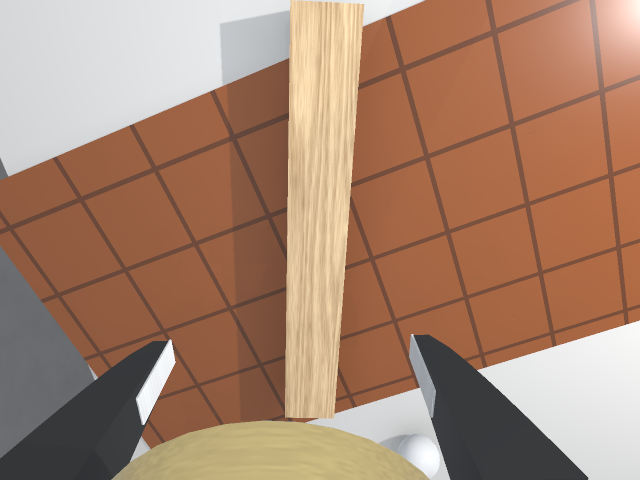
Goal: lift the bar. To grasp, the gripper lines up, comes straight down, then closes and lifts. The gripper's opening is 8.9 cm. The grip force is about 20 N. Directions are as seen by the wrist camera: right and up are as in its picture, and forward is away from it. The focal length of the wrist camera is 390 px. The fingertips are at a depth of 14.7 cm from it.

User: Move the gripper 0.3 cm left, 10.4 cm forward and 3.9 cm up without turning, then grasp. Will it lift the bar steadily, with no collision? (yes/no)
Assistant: yes

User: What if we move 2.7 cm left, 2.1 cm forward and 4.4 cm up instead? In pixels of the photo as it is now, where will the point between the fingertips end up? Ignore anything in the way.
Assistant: [233, 232]

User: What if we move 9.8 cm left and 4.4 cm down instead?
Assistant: [31, 466]
